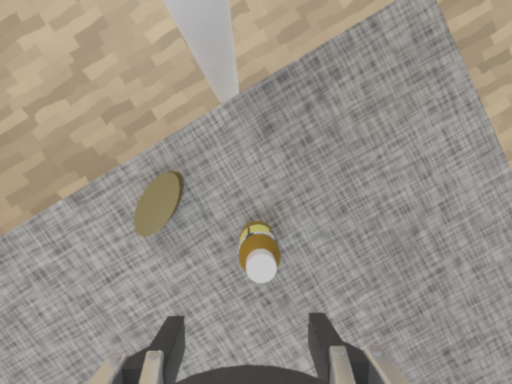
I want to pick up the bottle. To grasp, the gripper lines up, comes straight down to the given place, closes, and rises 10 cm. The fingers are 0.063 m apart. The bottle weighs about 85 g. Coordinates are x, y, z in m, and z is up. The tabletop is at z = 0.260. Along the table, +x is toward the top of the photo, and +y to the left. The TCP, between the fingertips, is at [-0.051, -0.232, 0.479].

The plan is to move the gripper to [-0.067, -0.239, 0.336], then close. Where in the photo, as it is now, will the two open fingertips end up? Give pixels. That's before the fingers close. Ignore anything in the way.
[221, 260] and [285, 258]

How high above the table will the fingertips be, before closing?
0.076 m

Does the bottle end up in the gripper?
Yes
